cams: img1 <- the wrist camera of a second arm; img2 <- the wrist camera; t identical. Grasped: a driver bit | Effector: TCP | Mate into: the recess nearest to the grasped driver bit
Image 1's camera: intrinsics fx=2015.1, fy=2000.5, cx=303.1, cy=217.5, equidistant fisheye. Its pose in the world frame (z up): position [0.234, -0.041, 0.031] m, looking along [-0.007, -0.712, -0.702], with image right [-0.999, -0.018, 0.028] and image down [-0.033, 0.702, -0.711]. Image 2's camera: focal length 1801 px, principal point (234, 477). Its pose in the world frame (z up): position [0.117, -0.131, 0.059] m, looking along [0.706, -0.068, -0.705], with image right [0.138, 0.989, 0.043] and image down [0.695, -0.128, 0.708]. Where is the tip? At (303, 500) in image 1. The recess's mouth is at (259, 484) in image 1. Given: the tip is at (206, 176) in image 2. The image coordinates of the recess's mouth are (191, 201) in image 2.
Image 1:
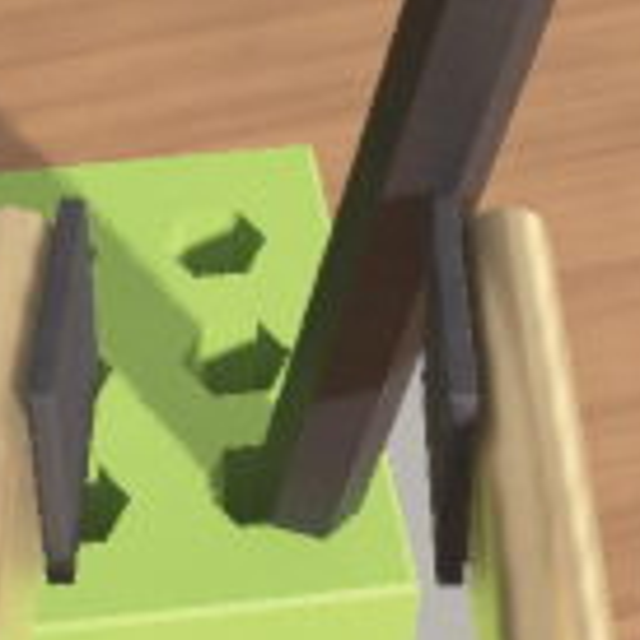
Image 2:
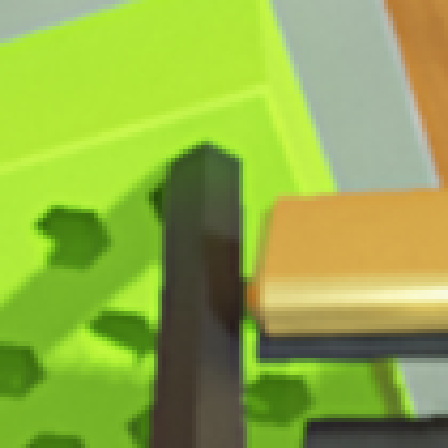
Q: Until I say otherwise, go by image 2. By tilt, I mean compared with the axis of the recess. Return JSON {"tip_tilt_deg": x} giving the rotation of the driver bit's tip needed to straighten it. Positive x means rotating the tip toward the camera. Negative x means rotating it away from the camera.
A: {"tip_tilt_deg": 10}
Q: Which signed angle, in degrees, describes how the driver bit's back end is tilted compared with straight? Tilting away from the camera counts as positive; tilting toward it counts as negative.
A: -10°
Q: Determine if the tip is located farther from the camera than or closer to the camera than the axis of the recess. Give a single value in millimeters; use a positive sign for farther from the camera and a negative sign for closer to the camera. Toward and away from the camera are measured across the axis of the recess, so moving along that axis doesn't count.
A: -3.9
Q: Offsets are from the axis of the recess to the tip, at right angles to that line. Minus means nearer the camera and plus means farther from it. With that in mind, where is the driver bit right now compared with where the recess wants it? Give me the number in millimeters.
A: -3.9 mm
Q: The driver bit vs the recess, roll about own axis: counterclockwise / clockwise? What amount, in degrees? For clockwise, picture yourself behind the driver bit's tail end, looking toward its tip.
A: 18 deg clockwise
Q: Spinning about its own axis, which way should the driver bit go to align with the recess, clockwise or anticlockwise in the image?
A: It should go anticlockwise.
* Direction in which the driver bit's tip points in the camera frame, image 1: [-0.21, 0.70, 0.68]
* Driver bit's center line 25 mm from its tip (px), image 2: (202, 286)
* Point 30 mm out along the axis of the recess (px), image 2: (199, 382)
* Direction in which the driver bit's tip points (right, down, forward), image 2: [0.00, -0.57, 0.82]
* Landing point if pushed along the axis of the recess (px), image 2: (206, 171)
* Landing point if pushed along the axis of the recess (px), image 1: (303, 506)
